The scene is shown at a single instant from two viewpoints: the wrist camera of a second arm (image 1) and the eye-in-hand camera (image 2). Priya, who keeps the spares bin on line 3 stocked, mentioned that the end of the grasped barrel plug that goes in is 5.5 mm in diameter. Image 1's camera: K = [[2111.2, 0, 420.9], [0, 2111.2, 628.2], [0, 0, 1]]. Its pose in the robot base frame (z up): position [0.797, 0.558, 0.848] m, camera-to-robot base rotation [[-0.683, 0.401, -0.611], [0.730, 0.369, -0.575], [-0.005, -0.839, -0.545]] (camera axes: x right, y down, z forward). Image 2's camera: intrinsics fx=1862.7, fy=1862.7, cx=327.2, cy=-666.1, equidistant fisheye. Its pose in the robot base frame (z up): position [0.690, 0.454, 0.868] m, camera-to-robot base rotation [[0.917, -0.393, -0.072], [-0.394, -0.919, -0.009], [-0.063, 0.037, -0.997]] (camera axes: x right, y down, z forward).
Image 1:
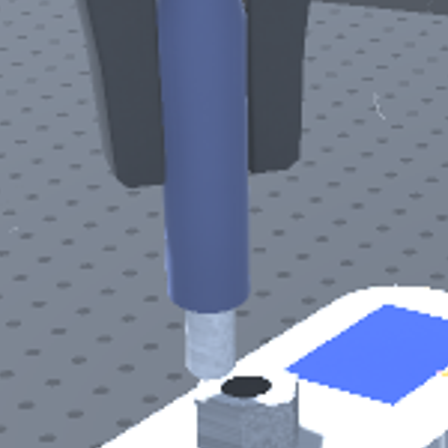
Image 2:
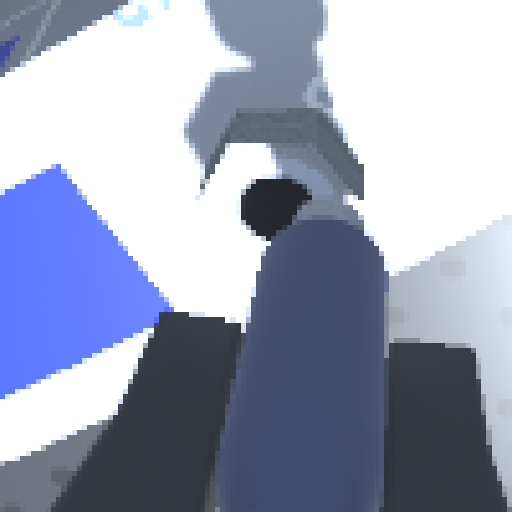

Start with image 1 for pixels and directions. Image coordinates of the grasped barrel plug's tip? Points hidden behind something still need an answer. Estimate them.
(211, 371)
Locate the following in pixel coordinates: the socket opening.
(246, 386)
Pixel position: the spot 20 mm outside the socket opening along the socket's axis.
(237, 224)
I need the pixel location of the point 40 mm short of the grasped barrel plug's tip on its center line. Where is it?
(201, 49)
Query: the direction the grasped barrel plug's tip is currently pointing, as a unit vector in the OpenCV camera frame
[-0.04, 0.74, 0.68]
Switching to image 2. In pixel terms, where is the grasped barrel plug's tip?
(328, 226)
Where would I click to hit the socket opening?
(276, 208)
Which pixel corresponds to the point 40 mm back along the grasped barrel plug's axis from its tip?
(302, 455)
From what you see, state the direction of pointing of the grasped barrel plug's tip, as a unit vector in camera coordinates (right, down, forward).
[0.04, 0.13, 0.99]
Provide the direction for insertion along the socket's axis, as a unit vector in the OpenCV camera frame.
[0.06, -0.04, 1.00]
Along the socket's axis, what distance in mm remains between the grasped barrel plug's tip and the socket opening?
3 mm
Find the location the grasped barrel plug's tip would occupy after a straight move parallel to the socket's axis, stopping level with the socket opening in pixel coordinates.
(330, 208)
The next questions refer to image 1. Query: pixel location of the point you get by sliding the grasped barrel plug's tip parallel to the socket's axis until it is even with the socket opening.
(213, 394)
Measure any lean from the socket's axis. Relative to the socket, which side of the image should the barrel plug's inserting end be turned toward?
Right
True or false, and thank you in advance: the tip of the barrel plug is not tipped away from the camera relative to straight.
False
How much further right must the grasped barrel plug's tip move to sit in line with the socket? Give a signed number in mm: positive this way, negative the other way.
4
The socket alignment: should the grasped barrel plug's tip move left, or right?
right
